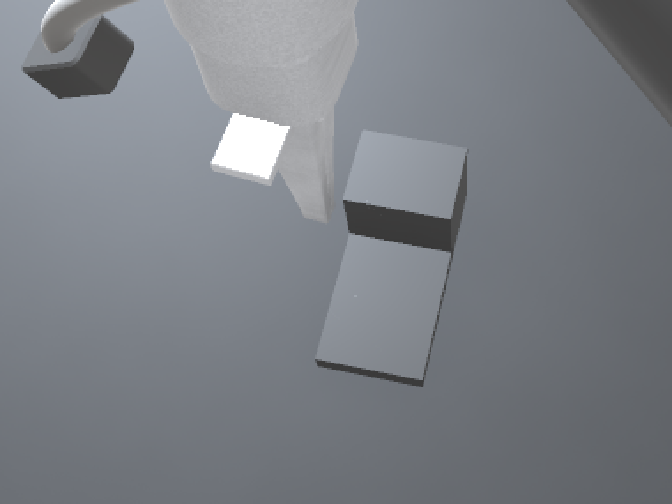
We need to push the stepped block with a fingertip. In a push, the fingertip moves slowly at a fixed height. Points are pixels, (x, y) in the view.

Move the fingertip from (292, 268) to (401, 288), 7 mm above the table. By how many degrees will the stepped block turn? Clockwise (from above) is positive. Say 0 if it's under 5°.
-36

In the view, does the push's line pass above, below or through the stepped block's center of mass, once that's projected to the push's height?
Below it

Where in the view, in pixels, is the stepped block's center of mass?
(401, 226)

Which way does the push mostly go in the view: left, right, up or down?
right
